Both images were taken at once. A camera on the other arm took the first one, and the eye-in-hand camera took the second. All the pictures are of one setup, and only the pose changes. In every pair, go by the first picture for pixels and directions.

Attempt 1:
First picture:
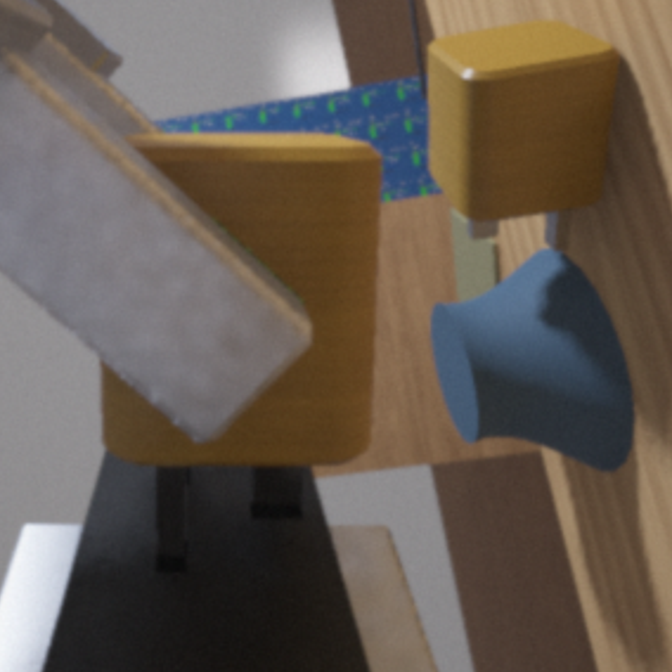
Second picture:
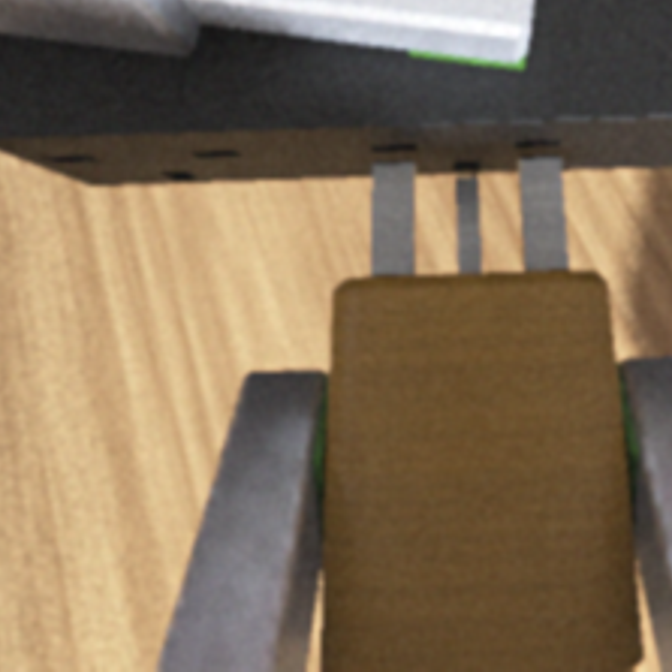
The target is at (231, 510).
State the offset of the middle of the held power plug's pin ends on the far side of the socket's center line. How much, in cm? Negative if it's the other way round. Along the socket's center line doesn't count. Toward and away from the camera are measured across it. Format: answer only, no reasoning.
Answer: 0.00
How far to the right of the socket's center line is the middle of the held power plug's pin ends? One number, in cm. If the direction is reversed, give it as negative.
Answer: 0.00
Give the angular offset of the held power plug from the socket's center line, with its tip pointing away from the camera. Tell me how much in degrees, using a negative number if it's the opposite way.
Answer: 0
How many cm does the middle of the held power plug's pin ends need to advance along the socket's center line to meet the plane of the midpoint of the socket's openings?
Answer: 0.22 cm

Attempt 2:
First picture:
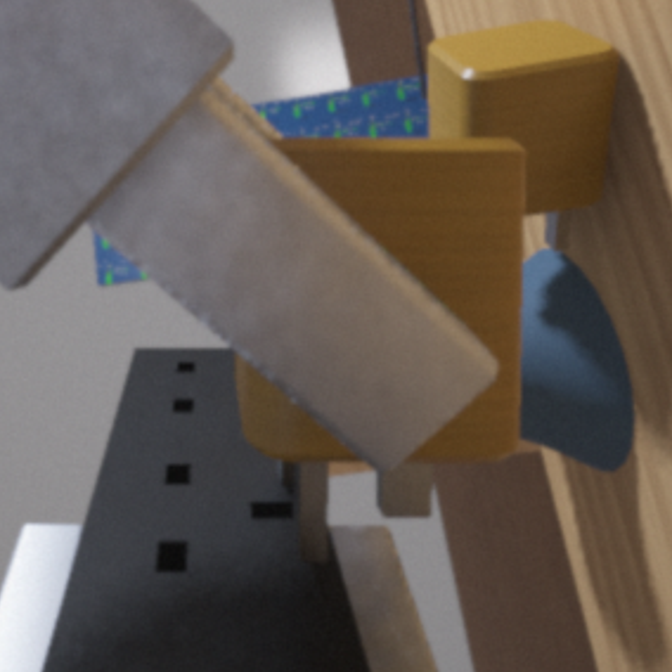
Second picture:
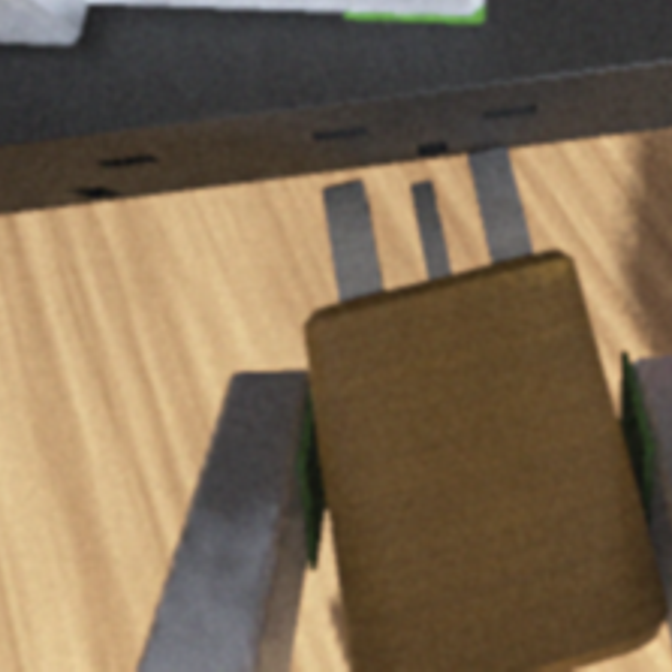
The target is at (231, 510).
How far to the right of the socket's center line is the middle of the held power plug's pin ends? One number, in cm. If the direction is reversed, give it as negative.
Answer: 2.06
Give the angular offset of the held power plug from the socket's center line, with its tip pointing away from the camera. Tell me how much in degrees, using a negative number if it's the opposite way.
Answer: -6
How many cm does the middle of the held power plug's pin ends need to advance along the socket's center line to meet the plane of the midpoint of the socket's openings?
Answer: 0.15 cm
